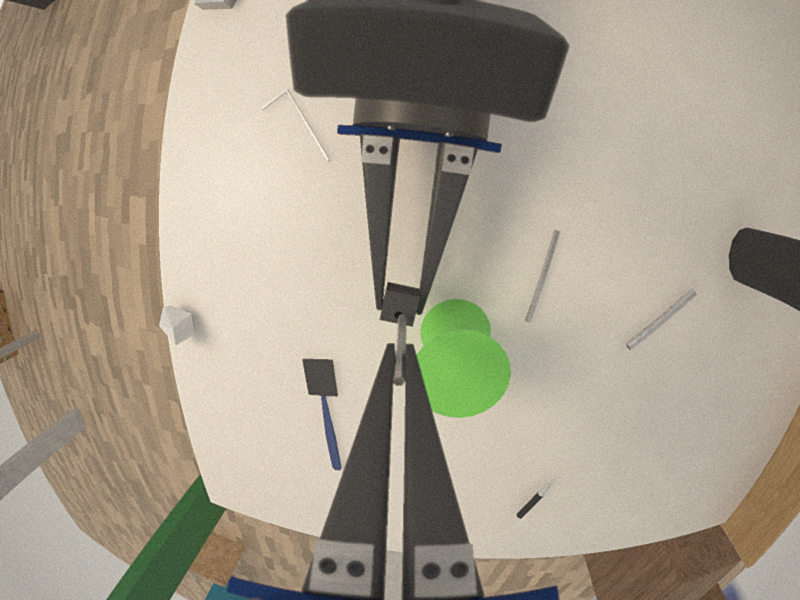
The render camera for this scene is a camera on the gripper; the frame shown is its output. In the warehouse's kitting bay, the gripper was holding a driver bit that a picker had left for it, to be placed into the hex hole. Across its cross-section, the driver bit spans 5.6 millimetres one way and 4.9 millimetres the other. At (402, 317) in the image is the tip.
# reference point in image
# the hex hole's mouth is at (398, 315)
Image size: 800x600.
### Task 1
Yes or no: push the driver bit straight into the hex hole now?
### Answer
No. Roll the driver bit 20.4° clockwise, as seen from its tail end. Shift the driver bit 0.0027 m to the left. Then slide it straight in.
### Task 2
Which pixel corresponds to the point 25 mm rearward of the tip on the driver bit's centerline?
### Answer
(401, 332)
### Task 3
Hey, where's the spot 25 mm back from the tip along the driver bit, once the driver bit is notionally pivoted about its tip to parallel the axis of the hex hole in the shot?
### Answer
(401, 332)
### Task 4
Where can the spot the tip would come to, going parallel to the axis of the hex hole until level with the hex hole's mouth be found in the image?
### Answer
(402, 316)
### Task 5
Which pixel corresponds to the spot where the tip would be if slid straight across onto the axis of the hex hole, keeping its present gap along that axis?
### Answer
(398, 317)
